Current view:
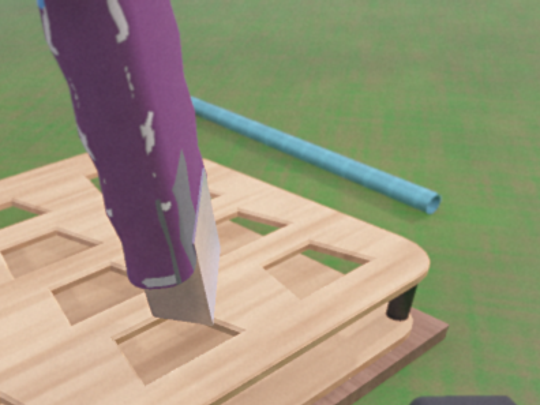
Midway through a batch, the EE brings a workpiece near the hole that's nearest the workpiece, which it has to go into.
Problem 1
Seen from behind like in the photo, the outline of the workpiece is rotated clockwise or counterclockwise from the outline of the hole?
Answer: counterclockwise

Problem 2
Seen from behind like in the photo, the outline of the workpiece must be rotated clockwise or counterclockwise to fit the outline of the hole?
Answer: clockwise

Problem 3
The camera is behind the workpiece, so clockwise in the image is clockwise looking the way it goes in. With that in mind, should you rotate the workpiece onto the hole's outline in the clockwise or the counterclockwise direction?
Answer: Rotate it in the clockwise direction.

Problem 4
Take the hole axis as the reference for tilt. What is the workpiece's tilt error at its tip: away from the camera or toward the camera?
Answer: The tip is off by 11° away from the camera.

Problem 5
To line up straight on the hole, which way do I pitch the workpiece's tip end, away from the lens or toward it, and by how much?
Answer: Toward the lens, 11°

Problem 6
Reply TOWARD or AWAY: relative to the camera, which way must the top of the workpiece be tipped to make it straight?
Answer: AWAY

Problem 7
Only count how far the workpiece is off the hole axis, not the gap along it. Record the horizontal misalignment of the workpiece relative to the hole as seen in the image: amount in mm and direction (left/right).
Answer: 3.0 mm right

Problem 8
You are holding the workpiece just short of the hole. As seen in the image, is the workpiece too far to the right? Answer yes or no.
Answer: Yes

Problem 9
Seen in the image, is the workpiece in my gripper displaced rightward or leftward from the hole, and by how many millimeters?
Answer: Rightward, 3.0 mm

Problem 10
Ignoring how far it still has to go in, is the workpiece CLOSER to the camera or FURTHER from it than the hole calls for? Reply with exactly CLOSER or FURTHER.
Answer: FURTHER

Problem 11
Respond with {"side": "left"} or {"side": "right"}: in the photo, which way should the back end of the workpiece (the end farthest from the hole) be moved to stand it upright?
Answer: {"side": "right"}

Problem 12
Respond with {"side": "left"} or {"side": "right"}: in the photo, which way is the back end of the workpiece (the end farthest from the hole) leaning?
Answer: {"side": "left"}

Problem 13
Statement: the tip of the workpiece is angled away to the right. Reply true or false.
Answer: true
